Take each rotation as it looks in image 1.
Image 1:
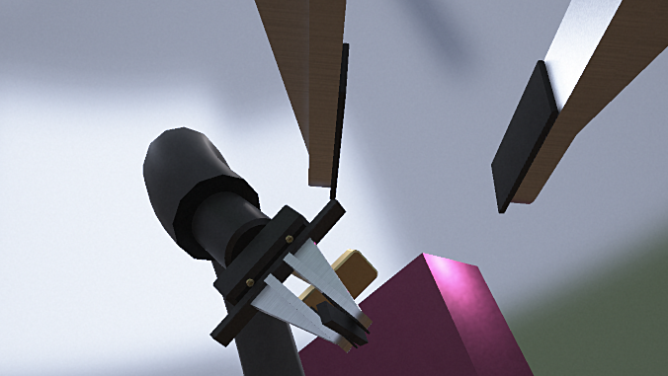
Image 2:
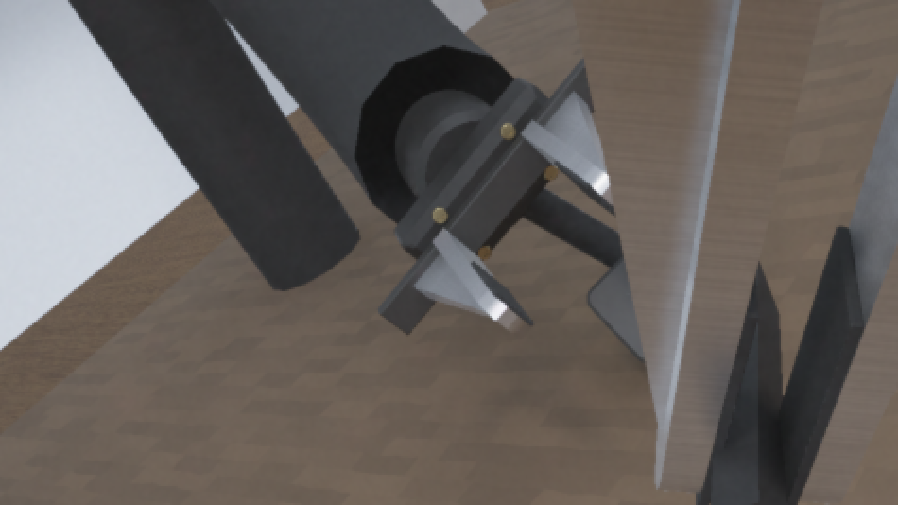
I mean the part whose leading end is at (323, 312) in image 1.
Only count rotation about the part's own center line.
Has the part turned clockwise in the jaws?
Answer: yes
